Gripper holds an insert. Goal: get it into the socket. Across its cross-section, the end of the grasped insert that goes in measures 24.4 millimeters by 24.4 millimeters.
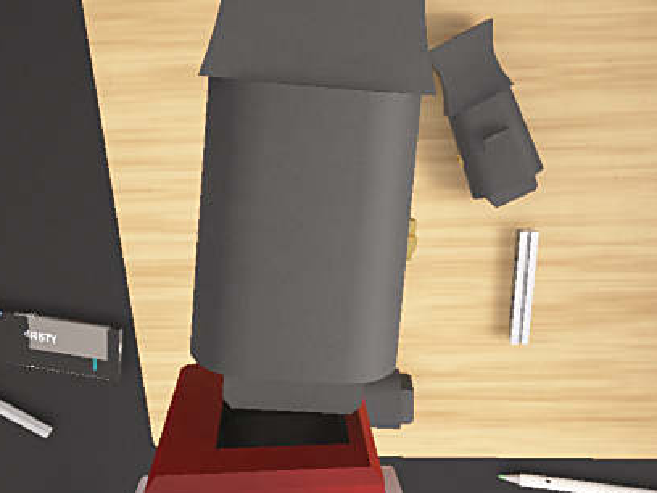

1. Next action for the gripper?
Swing the insert's tail end 6.1° left, pivoting on its leading end. Move the insert 1.9 mm left and 2.8 mm away from the camera. Then push it straight in.
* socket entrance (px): (282, 412)
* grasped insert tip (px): (290, 382)
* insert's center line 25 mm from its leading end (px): (300, 258)
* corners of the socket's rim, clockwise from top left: (225, 385), (338, 381), (350, 443), (215, 449)
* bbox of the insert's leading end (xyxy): [231, 355, 350, 414]
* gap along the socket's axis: 8.2 mm
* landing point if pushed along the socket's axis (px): (291, 418)
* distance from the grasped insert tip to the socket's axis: 3.4 mm
